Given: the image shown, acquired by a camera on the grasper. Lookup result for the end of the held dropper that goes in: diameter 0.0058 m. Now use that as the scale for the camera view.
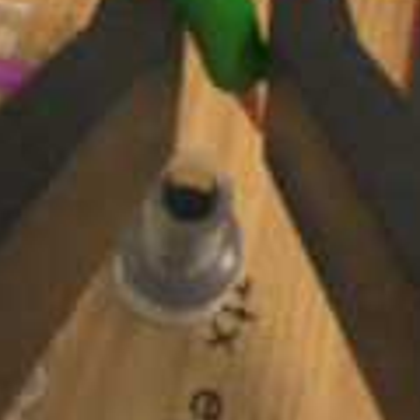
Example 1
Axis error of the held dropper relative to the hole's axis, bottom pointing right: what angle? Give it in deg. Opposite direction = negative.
13.9

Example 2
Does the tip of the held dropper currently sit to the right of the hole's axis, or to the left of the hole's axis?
right

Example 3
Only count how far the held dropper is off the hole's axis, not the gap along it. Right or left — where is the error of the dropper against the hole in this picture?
Right

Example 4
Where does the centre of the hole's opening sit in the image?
[190, 192]

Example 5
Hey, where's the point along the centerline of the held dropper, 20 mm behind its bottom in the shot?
[243, 83]

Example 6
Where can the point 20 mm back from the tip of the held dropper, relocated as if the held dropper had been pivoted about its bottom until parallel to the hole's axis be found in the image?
[275, 80]

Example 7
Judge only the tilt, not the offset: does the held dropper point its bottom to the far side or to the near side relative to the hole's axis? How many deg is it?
5.0° to the far side

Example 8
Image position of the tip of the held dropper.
[259, 130]

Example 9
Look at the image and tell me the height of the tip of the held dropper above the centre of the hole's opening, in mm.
32

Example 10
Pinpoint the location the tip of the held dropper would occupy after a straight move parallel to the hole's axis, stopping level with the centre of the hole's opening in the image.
[239, 193]
